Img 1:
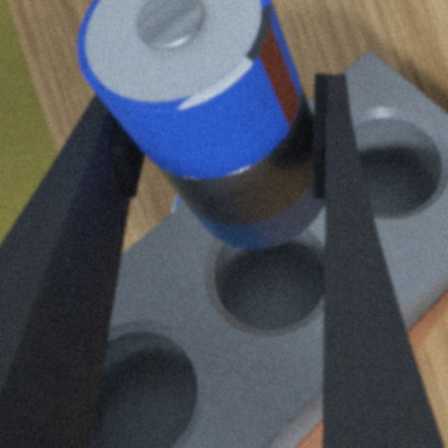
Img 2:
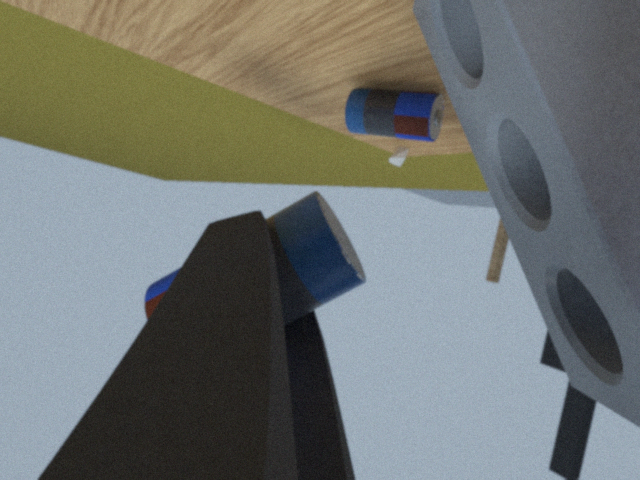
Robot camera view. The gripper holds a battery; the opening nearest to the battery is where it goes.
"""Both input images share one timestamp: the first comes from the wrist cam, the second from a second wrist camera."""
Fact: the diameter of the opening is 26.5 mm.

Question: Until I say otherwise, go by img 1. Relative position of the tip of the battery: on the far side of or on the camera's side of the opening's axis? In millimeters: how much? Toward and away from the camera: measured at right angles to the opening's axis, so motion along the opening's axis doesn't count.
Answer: 1.0 mm to the far side
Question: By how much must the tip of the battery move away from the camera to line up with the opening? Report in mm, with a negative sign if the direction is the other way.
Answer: -1.0
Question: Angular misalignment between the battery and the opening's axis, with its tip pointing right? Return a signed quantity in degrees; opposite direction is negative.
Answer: 9
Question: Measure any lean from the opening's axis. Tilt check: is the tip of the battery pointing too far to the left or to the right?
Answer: right
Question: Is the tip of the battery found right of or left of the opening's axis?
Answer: right
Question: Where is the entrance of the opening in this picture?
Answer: (271, 268)
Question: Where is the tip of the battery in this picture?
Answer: (261, 180)
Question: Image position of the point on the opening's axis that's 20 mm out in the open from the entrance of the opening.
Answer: (264, 236)
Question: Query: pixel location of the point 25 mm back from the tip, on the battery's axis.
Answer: (224, 115)
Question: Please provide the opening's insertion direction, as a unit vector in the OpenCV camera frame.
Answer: [0.01, 0.55, 0.84]
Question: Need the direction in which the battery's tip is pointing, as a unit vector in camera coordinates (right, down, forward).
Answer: [0.17, 0.54, 0.83]
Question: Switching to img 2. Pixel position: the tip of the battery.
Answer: (342, 235)
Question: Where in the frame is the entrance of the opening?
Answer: (516, 173)
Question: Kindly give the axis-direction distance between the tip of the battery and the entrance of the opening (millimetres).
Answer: 44.8
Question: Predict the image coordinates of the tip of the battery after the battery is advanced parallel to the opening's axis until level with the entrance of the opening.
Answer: (513, 166)
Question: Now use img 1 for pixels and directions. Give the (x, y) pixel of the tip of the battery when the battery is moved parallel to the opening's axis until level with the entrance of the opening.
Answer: (276, 262)
